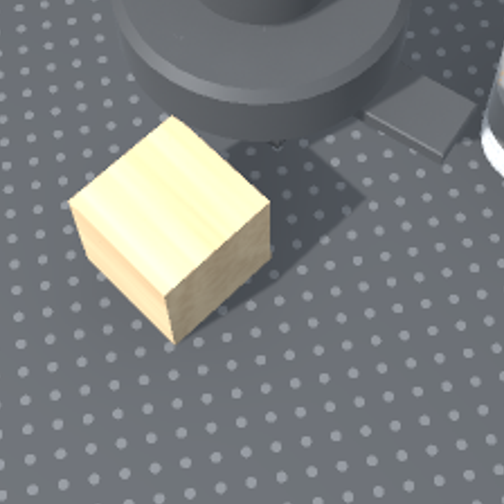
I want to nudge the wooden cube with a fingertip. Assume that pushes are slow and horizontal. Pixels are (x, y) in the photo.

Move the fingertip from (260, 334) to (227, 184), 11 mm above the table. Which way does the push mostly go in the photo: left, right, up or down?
up

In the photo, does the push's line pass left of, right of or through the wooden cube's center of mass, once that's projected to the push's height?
Right of it

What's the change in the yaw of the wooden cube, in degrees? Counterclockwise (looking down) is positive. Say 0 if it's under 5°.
48
